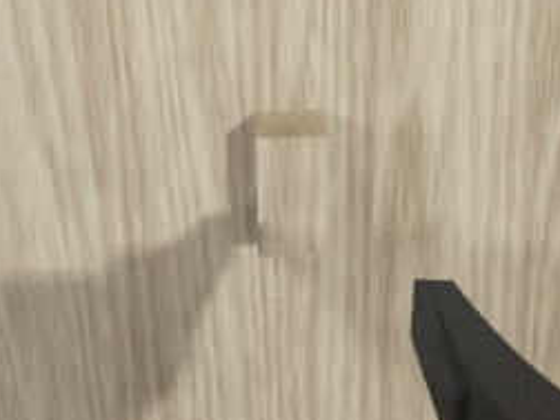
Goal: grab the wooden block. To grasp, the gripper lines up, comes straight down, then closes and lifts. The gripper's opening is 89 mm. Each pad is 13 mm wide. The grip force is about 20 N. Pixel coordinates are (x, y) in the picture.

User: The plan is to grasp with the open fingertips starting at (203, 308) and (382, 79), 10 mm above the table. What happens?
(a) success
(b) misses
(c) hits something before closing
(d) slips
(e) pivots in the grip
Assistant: a
